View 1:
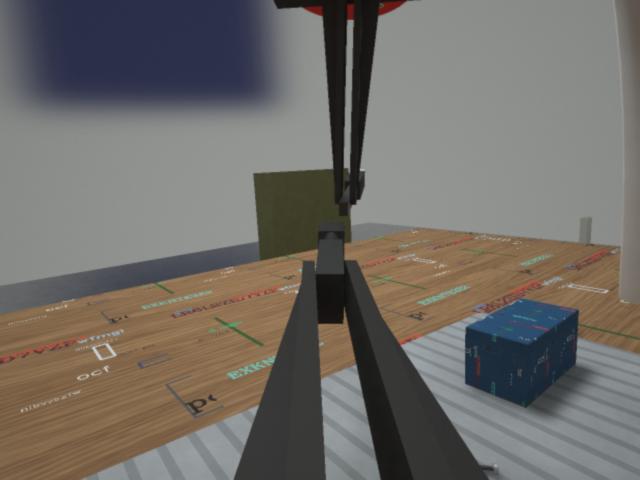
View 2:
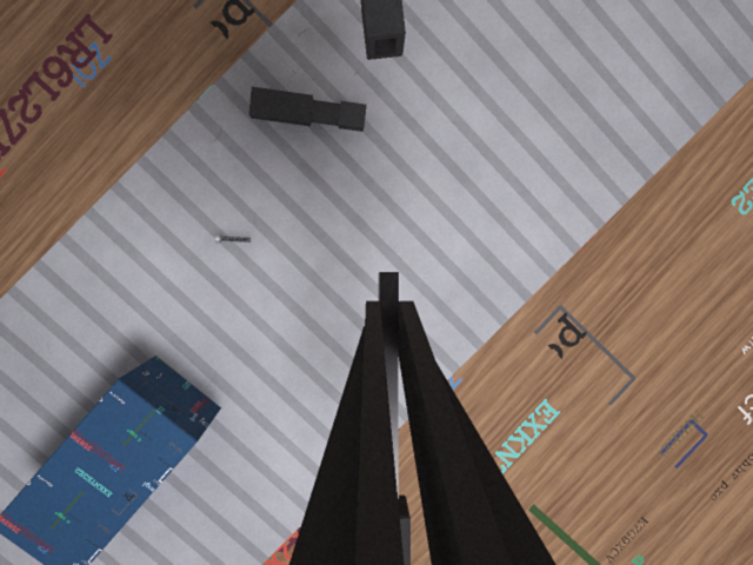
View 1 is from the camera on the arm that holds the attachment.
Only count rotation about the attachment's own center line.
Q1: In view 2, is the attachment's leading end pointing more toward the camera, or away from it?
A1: toward
